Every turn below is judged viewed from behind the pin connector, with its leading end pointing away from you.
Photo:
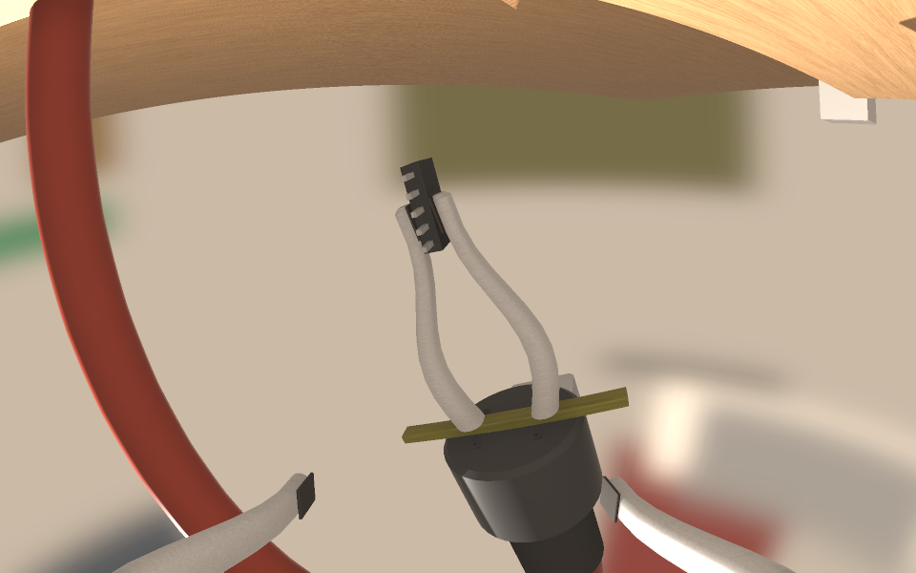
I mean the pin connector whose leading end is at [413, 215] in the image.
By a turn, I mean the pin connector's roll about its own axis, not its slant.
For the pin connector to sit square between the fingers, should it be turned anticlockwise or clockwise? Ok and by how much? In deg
7° clockwise
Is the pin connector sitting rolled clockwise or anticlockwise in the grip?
Anticlockwise
